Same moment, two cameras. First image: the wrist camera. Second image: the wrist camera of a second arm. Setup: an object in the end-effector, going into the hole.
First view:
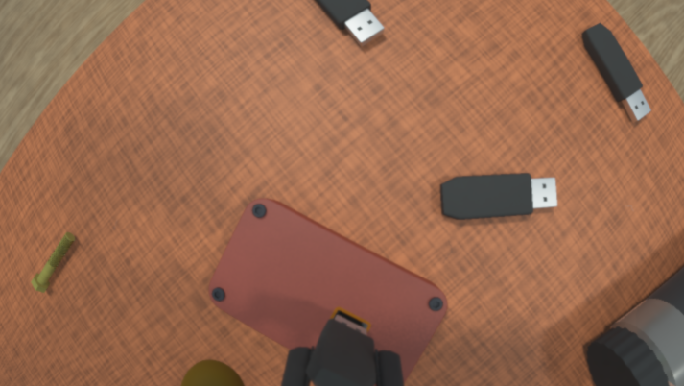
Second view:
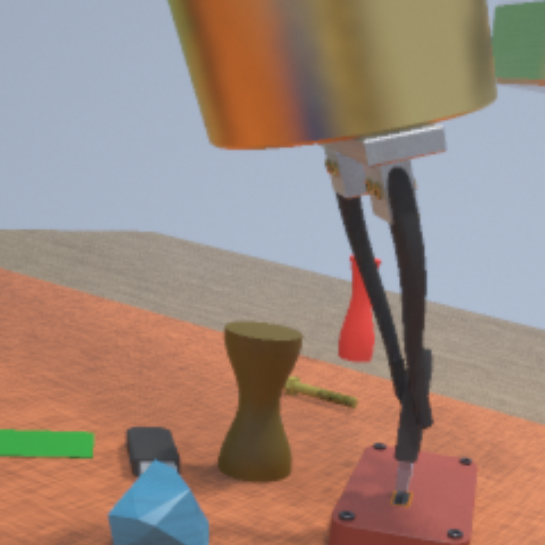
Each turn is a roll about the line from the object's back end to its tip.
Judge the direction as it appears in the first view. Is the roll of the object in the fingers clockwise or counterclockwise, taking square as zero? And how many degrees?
clockwise, 25 degrees
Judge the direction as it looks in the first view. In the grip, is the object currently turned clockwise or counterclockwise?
clockwise
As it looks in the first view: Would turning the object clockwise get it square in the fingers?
no
